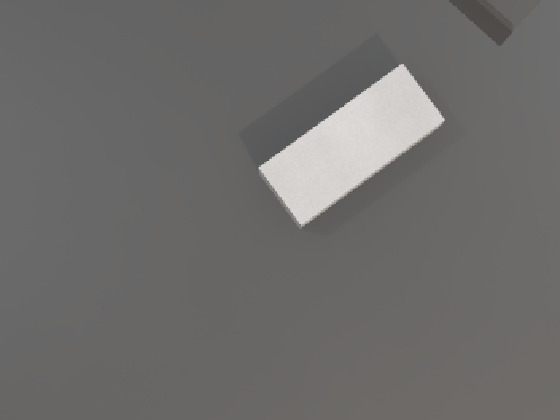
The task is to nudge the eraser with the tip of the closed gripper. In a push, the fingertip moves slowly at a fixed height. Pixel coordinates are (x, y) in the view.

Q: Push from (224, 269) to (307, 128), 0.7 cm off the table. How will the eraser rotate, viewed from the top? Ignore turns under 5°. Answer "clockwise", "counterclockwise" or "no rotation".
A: clockwise
